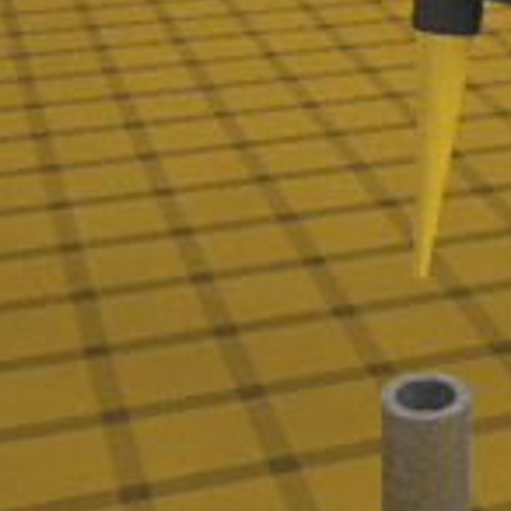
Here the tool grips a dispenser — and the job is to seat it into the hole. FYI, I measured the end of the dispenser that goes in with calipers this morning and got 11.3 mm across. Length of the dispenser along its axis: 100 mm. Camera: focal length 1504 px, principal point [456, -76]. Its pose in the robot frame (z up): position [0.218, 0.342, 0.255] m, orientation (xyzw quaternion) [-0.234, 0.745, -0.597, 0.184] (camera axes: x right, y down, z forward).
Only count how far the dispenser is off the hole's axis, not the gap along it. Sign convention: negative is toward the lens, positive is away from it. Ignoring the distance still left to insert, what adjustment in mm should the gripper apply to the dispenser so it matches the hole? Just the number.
-4

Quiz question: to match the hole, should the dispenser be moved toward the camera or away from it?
Toward it

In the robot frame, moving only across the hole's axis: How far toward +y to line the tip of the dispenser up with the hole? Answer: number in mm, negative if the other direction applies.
2

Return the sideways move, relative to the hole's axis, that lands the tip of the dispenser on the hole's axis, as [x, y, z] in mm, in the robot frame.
[-3.0, 2.4, 0.0]

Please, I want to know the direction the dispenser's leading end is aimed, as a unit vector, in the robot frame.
[-0.03, 0.21, -0.98]

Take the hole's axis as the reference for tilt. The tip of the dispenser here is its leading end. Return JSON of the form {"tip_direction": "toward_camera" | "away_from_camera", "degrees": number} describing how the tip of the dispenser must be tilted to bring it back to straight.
{"tip_direction": "away_from_camera", "degrees": 11}

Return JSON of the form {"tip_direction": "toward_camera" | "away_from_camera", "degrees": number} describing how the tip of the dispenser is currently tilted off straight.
{"tip_direction": "toward_camera", "degrees": 11}

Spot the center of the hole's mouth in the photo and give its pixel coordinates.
[425, 395]

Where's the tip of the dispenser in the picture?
[420, 276]

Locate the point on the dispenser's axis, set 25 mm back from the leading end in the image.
[433, 152]

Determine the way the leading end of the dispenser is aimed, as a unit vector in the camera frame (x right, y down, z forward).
[-0.10, 0.99, 0.03]

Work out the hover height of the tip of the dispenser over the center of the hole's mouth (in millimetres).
24 mm

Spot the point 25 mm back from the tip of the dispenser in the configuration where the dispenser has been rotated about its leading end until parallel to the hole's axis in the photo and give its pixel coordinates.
[420, 158]

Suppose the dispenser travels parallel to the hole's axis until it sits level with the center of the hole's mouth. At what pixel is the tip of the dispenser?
[420, 385]
